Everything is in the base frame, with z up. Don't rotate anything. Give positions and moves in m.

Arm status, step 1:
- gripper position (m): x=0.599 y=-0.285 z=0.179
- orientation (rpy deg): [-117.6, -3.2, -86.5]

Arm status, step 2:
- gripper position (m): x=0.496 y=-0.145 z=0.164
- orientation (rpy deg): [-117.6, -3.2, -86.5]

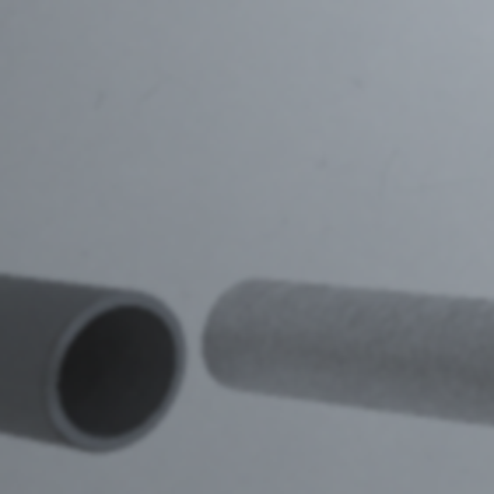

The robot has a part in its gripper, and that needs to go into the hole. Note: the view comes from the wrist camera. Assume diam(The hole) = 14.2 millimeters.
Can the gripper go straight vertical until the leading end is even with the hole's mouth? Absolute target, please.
x=0.496 y=-0.145 z=0.152
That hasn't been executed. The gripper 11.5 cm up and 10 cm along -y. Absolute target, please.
x=0.496 y=-0.245 z=0.279
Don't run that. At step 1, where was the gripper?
x=0.599 y=-0.285 z=0.179
